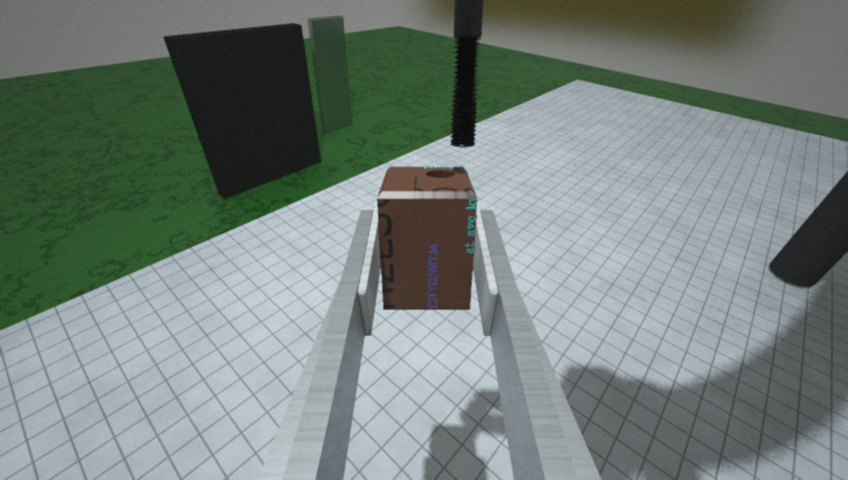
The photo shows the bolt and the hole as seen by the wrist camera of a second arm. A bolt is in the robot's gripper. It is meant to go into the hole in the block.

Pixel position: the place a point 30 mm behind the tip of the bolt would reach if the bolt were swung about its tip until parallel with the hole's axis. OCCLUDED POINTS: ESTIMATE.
(467, 34)
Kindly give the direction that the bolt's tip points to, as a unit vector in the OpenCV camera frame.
[0.00, 0.90, 0.43]
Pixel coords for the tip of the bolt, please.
(462, 145)
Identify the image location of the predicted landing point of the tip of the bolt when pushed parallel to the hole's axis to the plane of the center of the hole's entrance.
(461, 173)
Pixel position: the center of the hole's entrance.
(440, 173)
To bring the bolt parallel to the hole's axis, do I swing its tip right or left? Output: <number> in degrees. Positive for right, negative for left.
0.0
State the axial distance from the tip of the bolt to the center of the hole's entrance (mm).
8.8 mm
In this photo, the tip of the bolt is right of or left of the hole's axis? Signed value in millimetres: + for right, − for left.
+6.7
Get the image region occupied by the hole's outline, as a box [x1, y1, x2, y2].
[426, 170, 454, 177]
